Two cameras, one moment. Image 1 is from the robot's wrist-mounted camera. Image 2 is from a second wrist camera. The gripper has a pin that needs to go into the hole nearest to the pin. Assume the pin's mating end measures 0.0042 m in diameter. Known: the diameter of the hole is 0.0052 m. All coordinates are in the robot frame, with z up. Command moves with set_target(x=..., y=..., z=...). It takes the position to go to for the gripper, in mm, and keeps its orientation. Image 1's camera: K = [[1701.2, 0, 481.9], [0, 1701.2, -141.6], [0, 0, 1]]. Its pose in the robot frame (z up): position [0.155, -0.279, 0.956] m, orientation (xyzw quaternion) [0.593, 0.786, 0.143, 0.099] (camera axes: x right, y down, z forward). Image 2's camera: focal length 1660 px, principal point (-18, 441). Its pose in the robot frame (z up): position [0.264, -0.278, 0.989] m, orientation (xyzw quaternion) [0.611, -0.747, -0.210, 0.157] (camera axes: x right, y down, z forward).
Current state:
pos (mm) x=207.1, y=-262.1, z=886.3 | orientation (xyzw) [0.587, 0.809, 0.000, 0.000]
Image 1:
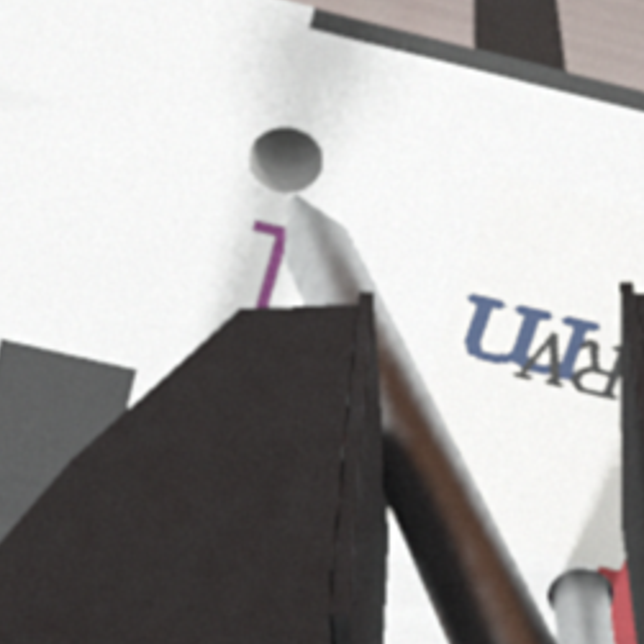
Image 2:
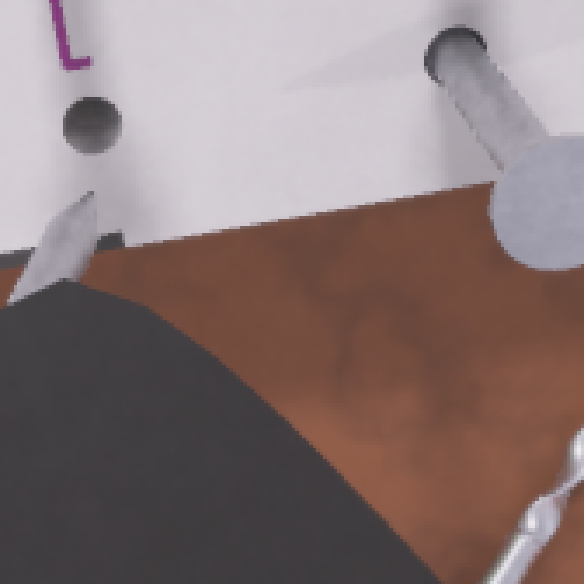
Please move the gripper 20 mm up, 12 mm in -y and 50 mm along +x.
set_target(x=257.1, y=-274.1, z=906.3)
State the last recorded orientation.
[0.587, 0.809, 0.000, 0.000]
